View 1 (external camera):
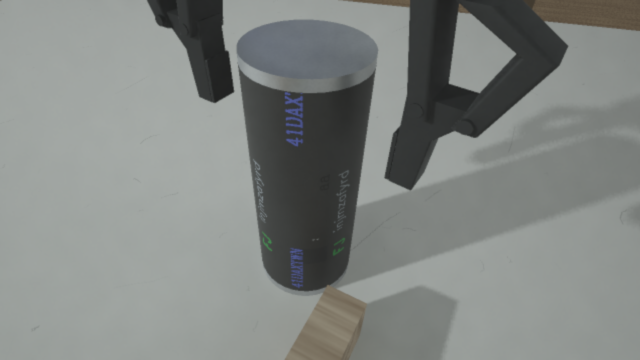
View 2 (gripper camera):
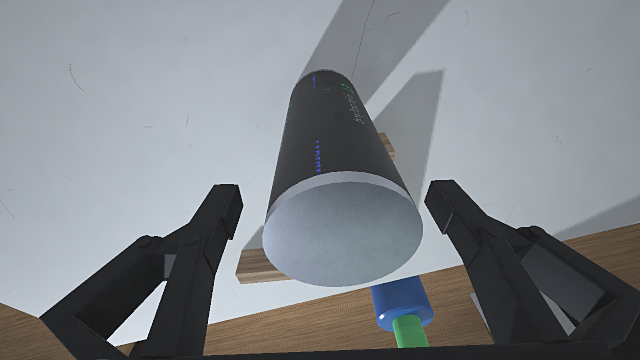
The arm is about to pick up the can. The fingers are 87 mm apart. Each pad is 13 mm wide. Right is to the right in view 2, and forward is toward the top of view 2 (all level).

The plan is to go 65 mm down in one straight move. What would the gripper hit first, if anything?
The can
